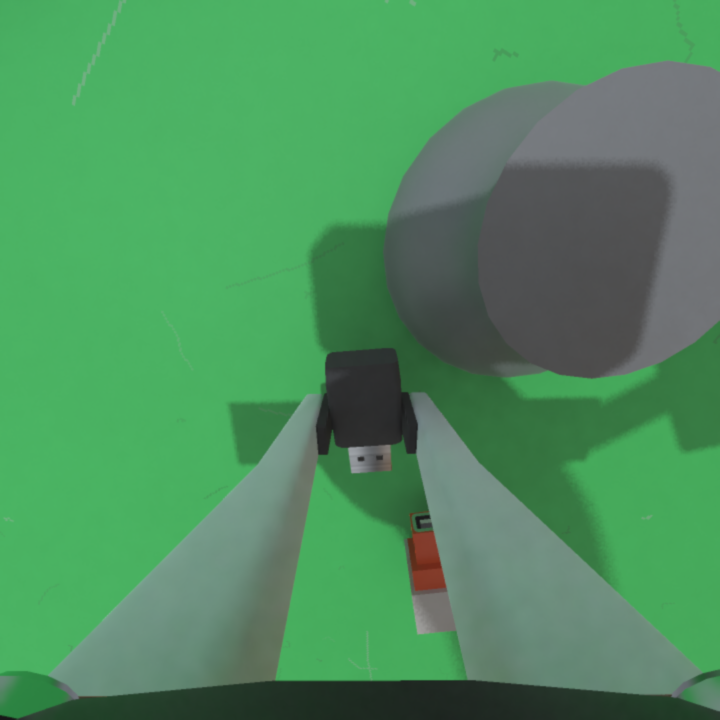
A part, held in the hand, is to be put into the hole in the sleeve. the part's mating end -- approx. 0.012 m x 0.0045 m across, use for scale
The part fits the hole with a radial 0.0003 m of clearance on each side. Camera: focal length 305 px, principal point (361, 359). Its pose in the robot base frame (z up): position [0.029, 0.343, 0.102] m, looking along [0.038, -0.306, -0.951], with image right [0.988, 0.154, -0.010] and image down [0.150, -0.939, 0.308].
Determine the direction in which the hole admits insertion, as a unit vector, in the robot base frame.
[0.31, -0.95, 0.00]
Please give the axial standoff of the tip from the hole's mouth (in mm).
24.3
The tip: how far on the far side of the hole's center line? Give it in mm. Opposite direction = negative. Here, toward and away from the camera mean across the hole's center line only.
-1.3
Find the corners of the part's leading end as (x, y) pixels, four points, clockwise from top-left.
(351, 462), (390, 459), (392, 471), (351, 473)
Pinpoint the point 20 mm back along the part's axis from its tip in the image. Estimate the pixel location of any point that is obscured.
(366, 413)
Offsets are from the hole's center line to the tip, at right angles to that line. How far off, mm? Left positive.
17.2 mm
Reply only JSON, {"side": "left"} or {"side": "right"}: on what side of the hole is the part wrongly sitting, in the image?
{"side": "left"}
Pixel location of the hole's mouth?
(435, 520)
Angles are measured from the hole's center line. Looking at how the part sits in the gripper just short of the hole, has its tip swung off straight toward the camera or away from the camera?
Its tip has swung 10.1° away from the camera.
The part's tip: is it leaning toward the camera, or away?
away
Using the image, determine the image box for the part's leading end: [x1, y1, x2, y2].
[351, 459, 392, 473]
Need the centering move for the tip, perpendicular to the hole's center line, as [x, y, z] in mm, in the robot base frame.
[16.4, 5.3, -1.0]
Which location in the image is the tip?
(371, 466)
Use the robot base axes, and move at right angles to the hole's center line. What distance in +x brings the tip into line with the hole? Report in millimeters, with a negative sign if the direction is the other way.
16.4
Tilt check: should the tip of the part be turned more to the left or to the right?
right
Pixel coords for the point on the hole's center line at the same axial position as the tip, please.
(428, 457)
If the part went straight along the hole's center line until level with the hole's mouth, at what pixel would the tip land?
(382, 529)
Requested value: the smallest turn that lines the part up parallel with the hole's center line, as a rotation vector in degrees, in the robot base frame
[-10, -3, 4]
